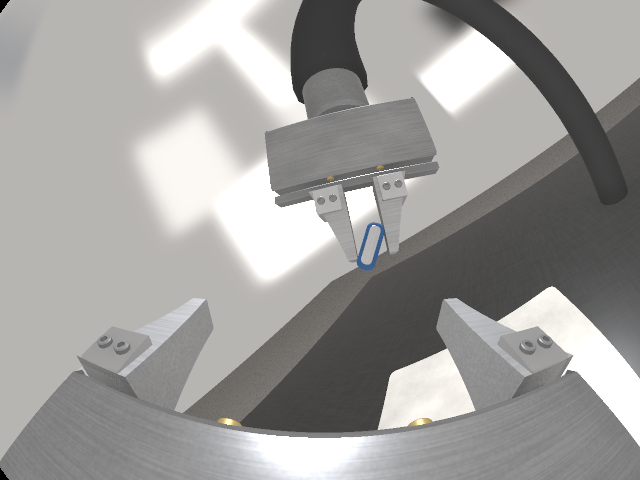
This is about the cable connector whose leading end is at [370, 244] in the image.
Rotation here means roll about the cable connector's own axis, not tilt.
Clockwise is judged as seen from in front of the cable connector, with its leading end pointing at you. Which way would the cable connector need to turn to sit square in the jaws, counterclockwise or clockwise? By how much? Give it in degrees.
28 deg counterclockwise

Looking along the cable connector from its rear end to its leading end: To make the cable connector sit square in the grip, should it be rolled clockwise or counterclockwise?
clockwise

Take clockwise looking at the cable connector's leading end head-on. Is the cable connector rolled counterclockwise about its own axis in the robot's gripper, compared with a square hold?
no

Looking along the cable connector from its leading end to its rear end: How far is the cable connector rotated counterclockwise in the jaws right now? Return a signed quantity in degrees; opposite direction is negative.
-28
